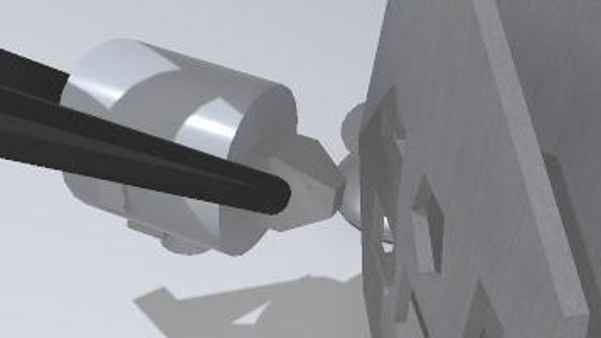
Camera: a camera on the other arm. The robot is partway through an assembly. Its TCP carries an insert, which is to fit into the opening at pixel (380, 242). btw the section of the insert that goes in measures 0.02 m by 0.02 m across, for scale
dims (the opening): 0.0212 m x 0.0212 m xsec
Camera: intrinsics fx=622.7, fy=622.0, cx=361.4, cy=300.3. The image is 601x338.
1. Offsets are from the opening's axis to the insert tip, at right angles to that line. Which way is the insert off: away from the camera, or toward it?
toward
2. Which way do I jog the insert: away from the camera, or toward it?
away
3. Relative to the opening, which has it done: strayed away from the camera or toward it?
toward
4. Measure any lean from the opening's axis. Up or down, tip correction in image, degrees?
Up 23°
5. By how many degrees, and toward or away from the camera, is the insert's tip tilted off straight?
24 degrees, toward the camera.
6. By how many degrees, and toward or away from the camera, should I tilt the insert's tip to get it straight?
24 degrees, away from the camera.
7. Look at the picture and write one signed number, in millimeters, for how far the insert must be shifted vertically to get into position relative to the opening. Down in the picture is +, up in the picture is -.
+13 mm
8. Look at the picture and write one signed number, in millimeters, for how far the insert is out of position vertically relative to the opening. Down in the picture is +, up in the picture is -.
-13 mm
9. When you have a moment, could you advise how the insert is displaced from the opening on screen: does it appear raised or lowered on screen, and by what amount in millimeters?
Raised, 13 mm
